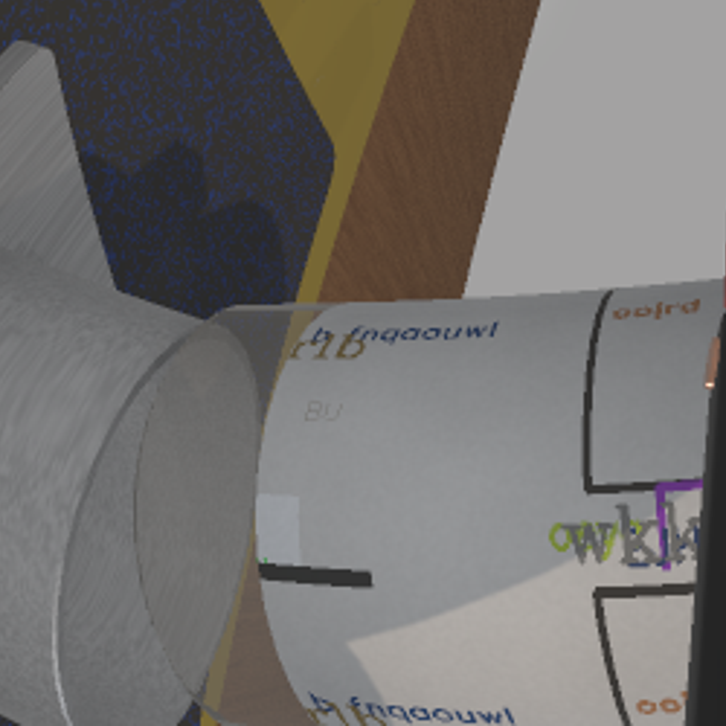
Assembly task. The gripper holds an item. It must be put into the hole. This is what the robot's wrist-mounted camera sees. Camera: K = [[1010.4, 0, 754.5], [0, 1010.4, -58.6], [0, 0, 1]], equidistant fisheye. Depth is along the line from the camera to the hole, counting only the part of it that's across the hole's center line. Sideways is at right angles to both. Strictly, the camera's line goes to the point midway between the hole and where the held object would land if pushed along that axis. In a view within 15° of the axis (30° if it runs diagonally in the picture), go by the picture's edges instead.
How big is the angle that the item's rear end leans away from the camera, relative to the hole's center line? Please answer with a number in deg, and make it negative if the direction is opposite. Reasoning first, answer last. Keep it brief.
If it were straight, the item would be seen about 73° from end-on
It's seen about 59° from end-on
Its rear end leans 73 - 59 = 14° towards the camera, so its leading end points away from the camera
Final answer: -14
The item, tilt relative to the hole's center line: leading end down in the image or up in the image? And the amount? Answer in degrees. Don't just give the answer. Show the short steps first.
Leading end at (257, 521)
50 mm back along its center line: (611, 527)
If it were straight, that would be at (615, 608)
The difference has a component of 72.5 px up in the image
At about 7.3 px/mm, that's 72.5 / 7.3 = 9.9 mm
Its rear end leans asin(9.9 / 50) = 11° that way, so its leading end points down in the image
Final answer: down, 11 degrees
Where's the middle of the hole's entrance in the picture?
(175, 549)
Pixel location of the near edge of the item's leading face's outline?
(134, 483)
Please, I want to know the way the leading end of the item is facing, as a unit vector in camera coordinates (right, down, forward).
[-0.99, 0.12, 0.00]
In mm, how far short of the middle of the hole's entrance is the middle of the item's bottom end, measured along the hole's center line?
10.8 mm
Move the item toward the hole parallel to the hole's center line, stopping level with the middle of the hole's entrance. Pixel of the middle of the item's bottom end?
(187, 497)
